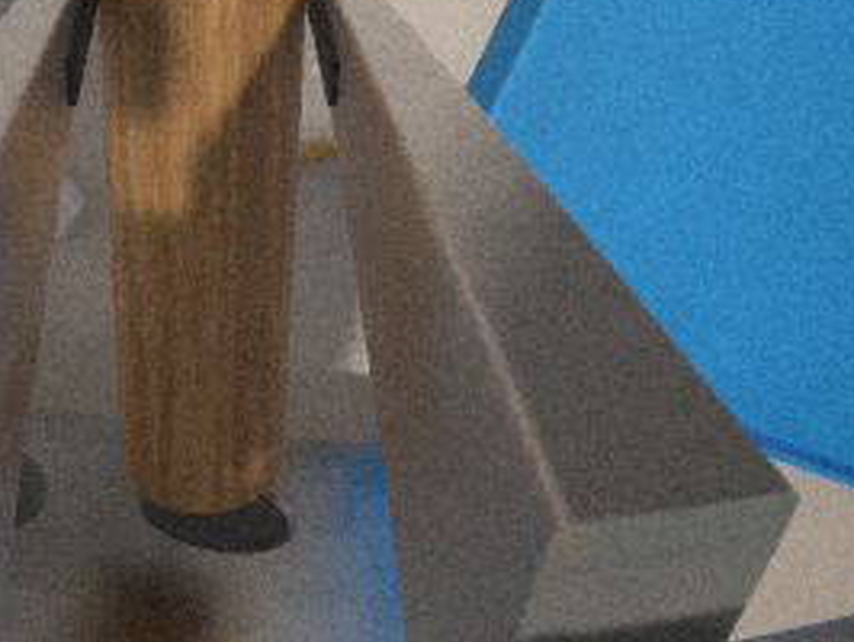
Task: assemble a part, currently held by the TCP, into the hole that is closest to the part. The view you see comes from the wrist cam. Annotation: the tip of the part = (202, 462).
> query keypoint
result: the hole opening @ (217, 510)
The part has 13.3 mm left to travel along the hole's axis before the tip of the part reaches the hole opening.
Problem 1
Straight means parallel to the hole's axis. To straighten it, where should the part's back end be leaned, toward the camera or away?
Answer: It should be leaned away from the camera.

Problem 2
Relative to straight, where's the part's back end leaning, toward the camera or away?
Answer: It's leaning toward the camera.

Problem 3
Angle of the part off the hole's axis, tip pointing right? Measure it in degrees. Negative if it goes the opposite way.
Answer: 8

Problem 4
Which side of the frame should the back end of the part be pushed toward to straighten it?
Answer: Right

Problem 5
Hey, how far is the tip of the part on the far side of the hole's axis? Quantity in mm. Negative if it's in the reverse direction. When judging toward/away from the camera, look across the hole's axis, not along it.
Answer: -8.1

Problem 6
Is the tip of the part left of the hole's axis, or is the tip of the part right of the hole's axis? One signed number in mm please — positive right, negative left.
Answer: -4.4

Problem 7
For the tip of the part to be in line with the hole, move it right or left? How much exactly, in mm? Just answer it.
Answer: Right, 4.4 mm

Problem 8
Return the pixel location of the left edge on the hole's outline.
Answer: (142, 495)

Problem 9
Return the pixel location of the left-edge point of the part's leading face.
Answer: (136, 453)

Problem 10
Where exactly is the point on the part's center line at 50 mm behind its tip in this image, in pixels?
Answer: (202, 226)

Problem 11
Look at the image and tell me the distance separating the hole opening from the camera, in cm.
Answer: 20.7 cm

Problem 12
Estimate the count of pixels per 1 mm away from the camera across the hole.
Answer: 2.6

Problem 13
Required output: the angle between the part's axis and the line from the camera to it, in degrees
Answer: 43°

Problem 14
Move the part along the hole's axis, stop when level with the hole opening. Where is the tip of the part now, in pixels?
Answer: (188, 526)

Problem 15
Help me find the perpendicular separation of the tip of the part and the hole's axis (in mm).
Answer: 9.2 mm
